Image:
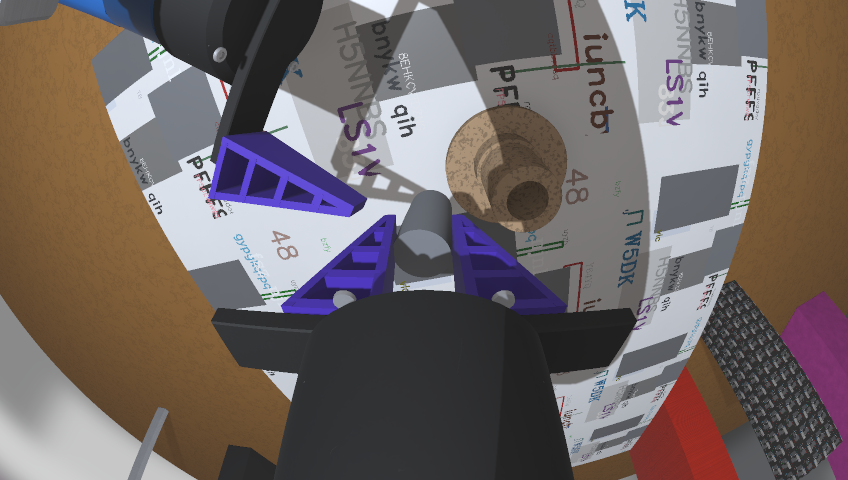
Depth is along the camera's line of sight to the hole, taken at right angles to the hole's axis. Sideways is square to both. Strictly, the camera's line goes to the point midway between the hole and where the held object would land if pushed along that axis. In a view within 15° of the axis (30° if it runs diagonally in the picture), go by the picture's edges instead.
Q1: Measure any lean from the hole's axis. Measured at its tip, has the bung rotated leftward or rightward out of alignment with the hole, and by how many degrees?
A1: Rightward, 7.1°

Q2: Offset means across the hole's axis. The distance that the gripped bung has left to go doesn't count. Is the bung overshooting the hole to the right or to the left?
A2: left

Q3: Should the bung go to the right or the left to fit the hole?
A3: It should go to the right.

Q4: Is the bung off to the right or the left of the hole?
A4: It's off to the left.
